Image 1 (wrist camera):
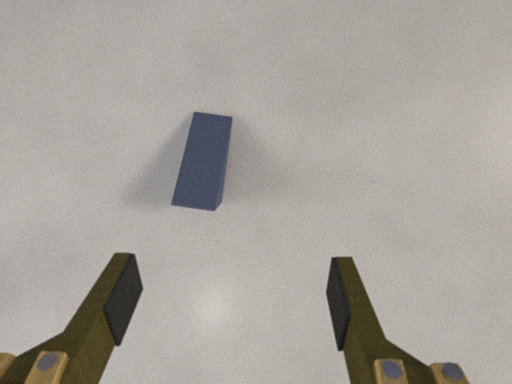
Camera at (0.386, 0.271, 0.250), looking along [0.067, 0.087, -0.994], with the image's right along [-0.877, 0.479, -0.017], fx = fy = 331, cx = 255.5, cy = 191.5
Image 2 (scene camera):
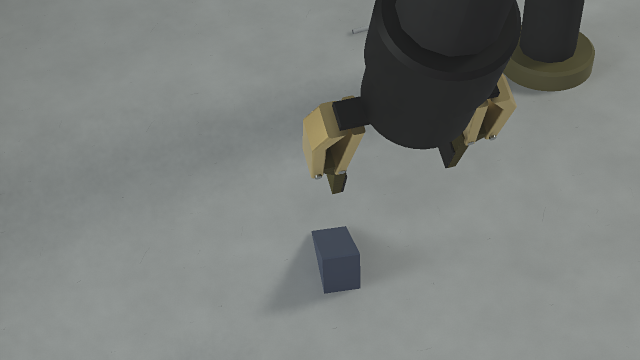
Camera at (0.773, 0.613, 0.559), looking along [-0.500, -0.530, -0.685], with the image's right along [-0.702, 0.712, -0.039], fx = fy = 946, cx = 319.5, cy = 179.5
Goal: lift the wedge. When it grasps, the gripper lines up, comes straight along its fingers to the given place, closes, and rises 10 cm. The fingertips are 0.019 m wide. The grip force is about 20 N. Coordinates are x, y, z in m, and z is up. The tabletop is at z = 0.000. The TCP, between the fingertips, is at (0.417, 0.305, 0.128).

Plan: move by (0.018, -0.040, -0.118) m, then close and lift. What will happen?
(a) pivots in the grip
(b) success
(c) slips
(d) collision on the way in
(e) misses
b

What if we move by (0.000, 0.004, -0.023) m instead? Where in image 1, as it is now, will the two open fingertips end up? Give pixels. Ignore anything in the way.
(162, 261) and (322, 264)

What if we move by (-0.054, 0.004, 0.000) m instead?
(269, 214) and (464, 217)
